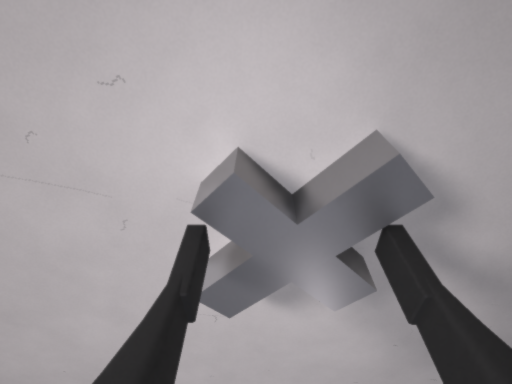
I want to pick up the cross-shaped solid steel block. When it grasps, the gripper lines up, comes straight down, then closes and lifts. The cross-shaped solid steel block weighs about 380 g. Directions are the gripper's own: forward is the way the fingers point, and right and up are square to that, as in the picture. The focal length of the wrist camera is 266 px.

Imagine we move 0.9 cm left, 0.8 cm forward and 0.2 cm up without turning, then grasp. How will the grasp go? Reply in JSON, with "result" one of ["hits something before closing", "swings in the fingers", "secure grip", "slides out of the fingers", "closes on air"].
{"result": "hits something before closing"}
